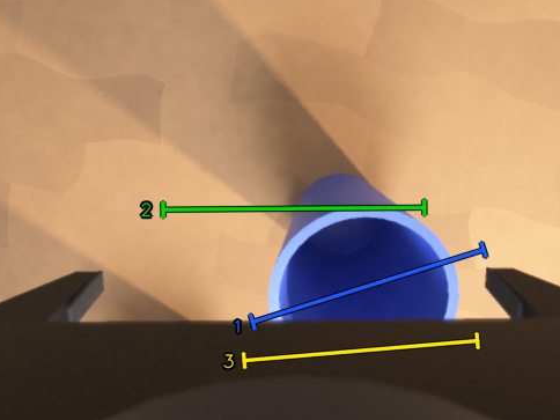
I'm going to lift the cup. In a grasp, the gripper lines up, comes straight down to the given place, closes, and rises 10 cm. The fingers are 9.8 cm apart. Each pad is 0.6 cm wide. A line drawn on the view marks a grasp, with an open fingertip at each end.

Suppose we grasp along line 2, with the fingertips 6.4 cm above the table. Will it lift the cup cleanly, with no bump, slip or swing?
No.
